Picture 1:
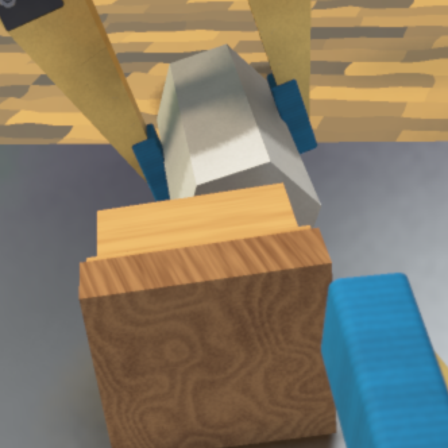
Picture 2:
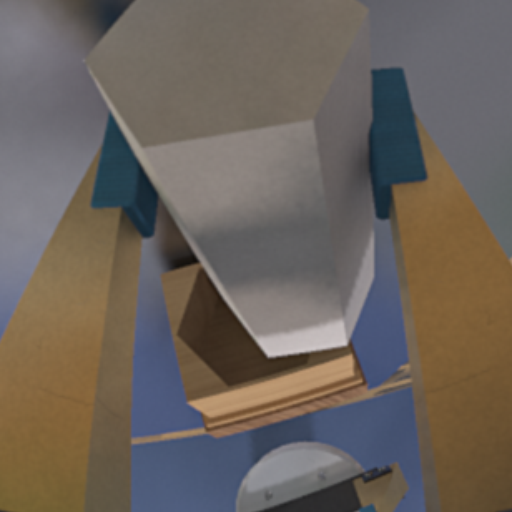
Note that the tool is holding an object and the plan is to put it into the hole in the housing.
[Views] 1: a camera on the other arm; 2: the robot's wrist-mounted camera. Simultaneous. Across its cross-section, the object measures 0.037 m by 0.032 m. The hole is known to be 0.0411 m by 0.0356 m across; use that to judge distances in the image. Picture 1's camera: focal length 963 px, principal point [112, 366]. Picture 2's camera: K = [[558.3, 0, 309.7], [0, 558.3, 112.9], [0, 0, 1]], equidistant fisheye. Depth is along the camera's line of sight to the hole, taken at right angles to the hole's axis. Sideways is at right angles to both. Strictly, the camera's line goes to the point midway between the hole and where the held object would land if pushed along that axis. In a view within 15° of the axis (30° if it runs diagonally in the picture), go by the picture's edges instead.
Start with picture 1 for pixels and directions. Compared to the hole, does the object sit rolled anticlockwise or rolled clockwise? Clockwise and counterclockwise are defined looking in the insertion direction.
clockwise
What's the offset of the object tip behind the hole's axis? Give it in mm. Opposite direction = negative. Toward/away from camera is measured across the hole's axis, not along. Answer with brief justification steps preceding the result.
Picture 1: leading end at [249, 228], hole at [198, 266]
Picture 2: leading end at [299, 290], hole at [249, 314]
Let g be the gap along the axis, d the offset away from picture 1's camera, and s the offset to the right in picture 1
s ≈ 14.2 mm
In picture 1 it looks 7.2 mm out along the axis: 0.53 g - 0.85 d + 0.05 s = 7.2
In picture 2 it looks -0.3 mm out along the axis: 0.38 g + 0.89 d - 0.26 s = -0.3
Solving: g = 10.9 mm, d = -0.8 mm
Final answer: -0.8
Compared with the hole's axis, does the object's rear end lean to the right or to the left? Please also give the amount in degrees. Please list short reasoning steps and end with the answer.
Leading end at [249, 228]
50 mm back along its center line: [224, 144]
If it were straight, that would be at [227, 144]
The difference has a component of 3.0 px to the left
At about 3.46 px/mm, that's 3.0 / 3.46 = 0.9 mm
Its rear end leans asin(0.9 / 50) = 1° that way, so its leading end points to the right
Final answer: left, 1°
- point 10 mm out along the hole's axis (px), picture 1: [194, 245]
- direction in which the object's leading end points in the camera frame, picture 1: [0.03, 0.60, -0.80]
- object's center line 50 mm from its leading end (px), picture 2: [265, 181]
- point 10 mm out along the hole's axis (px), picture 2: [242, 300]
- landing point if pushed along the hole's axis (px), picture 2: [303, 305]
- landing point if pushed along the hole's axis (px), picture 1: [255, 250]
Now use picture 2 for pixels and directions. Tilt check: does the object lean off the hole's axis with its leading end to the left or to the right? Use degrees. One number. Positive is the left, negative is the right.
-1
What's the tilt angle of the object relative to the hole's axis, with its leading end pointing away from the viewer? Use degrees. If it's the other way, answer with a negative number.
0
